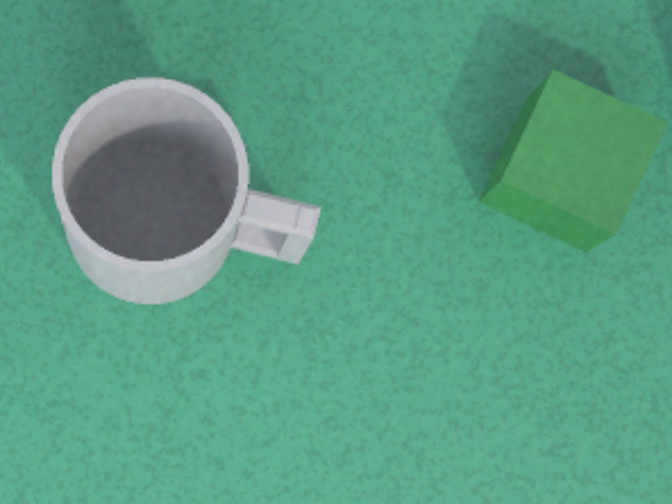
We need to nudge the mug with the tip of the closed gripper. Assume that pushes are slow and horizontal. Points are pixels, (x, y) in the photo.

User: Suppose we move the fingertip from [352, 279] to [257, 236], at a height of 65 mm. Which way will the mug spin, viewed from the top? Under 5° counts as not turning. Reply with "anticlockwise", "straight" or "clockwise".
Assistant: straight
